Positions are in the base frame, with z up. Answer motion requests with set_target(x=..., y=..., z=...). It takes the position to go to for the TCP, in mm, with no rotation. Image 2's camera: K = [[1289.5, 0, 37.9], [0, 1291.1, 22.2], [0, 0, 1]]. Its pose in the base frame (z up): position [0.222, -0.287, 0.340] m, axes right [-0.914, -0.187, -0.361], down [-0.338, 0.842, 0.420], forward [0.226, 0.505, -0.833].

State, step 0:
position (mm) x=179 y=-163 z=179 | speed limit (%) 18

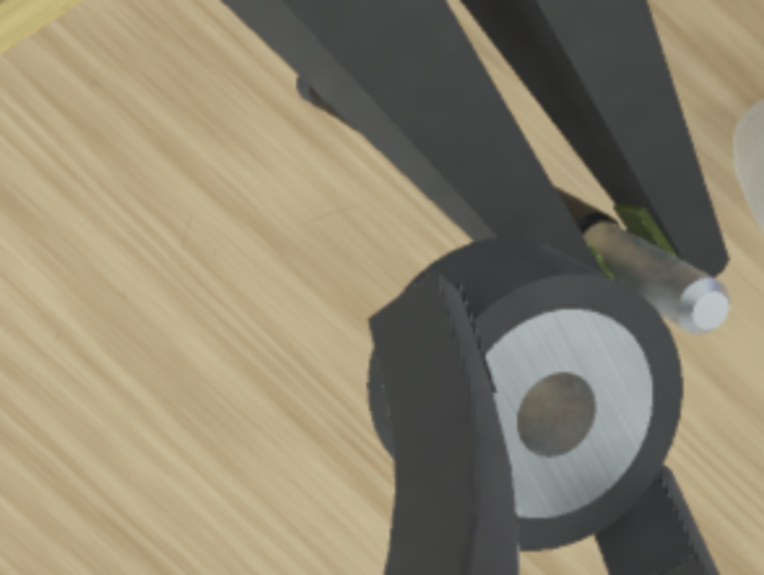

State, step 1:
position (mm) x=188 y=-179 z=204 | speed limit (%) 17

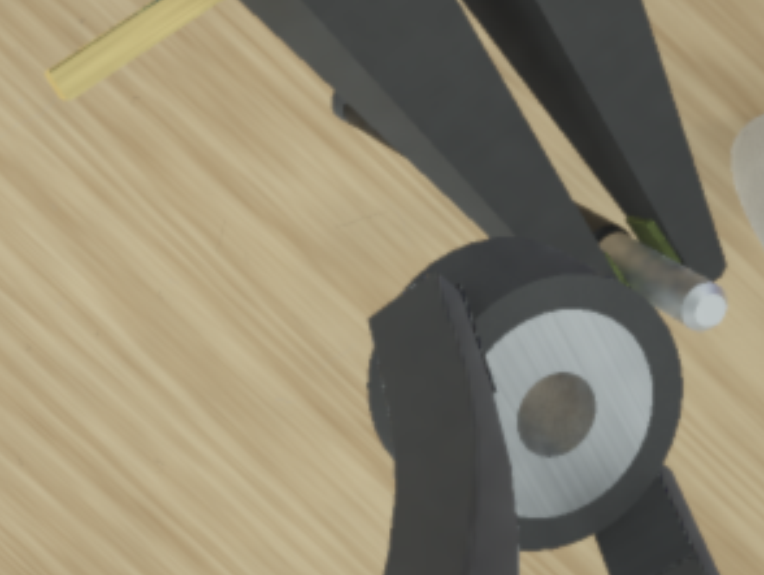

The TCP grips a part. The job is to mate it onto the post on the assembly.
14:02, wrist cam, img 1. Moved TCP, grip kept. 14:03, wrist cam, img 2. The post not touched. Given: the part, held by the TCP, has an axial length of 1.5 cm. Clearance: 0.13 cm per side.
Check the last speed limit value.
17%

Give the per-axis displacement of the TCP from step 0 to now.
x=9 y=-16 z=25

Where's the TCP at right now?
x=188 y=-179 z=204
